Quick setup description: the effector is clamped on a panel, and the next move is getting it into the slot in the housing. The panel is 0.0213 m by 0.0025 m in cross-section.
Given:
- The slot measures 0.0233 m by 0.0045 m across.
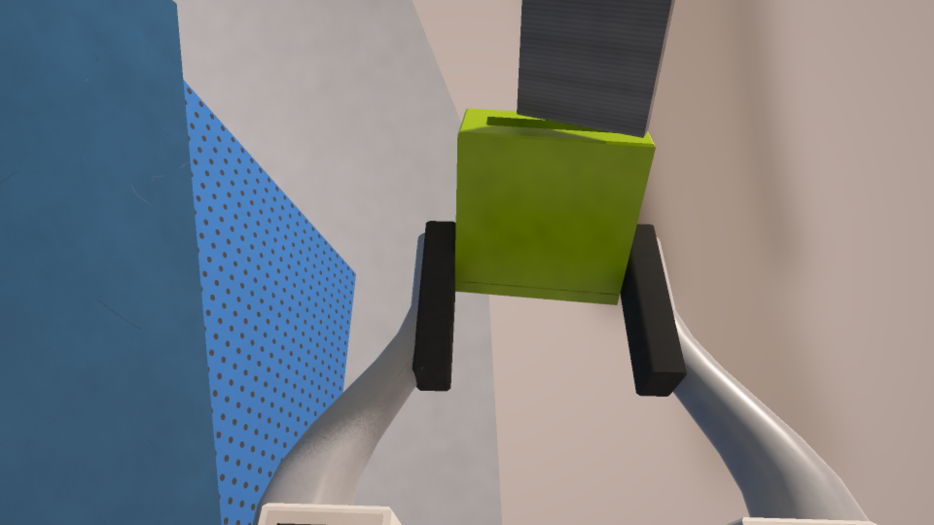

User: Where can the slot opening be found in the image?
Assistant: x=554, y=124
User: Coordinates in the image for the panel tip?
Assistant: x=579, y=123
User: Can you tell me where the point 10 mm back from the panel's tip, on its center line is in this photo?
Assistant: x=587, y=59
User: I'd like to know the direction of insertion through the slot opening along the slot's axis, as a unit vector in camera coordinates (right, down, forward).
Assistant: [-0.03, 0.82, 0.57]
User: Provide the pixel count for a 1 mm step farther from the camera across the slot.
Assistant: 2.0
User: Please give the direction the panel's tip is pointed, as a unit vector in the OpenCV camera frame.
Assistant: [0.01, 0.79, 0.61]
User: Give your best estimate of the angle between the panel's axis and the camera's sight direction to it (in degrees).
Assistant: 68
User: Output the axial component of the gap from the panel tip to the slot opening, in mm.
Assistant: 2
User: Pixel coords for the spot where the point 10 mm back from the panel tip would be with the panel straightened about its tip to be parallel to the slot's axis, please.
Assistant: x=589, y=58
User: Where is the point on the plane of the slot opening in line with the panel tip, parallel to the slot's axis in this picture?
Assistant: x=577, y=134
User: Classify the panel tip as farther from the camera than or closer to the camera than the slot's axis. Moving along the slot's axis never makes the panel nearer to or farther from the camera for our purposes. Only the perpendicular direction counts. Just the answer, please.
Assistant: Closer
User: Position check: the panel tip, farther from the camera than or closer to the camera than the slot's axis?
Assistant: Closer
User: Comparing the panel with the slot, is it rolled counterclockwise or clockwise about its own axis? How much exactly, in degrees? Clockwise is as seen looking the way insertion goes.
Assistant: 23 degrees clockwise
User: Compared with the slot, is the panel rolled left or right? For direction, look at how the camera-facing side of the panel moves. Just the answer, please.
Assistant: Left
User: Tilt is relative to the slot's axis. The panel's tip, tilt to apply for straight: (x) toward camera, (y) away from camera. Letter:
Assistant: x
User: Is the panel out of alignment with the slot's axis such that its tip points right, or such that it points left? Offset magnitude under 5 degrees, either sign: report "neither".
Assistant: neither
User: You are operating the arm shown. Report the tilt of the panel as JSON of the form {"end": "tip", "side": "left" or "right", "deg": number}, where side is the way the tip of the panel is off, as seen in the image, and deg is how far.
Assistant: {"end": "tip", "side": "right", "deg": 2}
